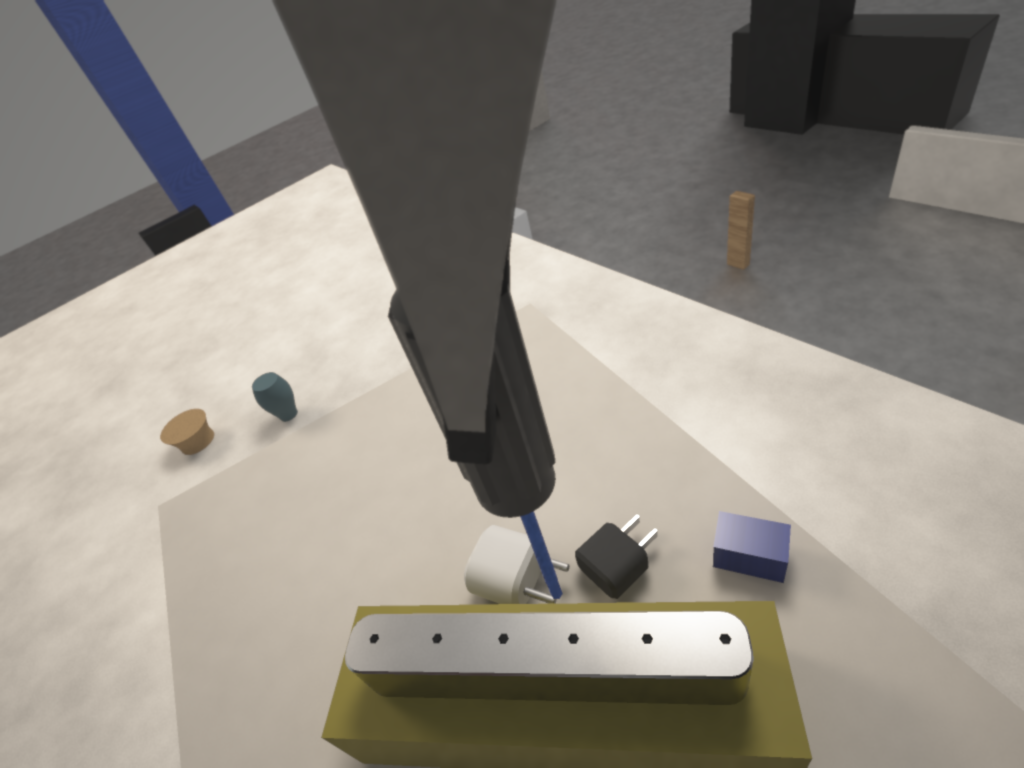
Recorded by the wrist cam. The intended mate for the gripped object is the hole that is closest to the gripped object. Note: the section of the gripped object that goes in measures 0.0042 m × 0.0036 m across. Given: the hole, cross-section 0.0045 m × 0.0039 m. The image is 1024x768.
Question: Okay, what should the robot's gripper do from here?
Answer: It's lined up and straight, so guide it straight in.
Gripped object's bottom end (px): (556, 594)
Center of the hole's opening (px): (573, 638)
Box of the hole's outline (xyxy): [567, 633, 578, 644]
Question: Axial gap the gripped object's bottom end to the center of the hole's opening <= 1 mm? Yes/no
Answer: No
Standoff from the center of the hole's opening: 38.1 mm
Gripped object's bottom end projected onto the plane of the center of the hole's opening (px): (573, 639)
